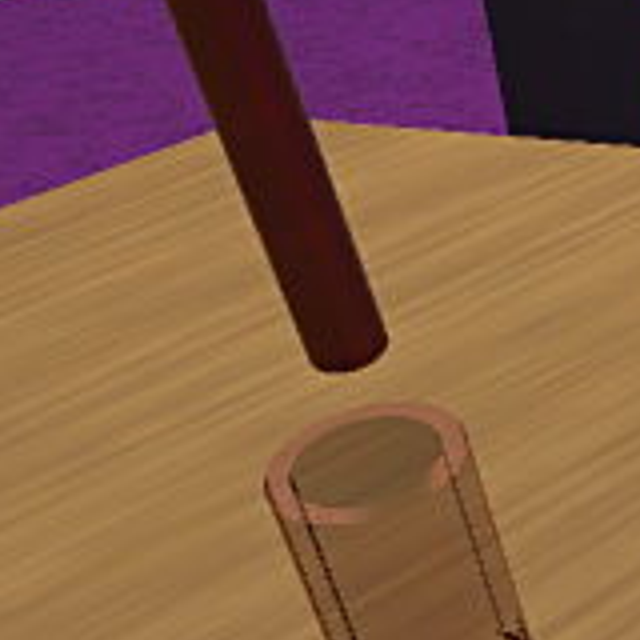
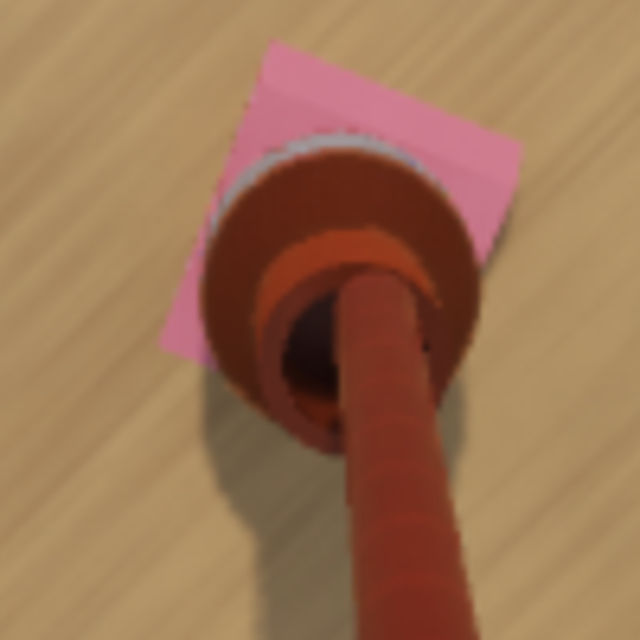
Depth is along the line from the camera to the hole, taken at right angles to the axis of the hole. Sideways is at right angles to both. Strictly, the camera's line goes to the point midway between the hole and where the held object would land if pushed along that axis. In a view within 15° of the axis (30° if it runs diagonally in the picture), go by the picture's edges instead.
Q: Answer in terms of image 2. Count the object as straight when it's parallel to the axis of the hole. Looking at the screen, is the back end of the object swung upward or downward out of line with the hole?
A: downward
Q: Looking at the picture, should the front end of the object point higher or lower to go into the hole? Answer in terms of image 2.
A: lower
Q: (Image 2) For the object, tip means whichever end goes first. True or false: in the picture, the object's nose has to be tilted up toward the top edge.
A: False
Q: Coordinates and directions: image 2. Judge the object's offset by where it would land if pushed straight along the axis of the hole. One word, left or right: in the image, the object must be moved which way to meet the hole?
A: left
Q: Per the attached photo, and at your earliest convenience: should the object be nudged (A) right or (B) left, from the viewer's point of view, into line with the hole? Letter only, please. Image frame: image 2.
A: B
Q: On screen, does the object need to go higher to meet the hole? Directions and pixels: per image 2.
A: No
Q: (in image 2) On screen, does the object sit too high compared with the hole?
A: Yes
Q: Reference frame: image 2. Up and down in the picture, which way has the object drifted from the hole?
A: Up
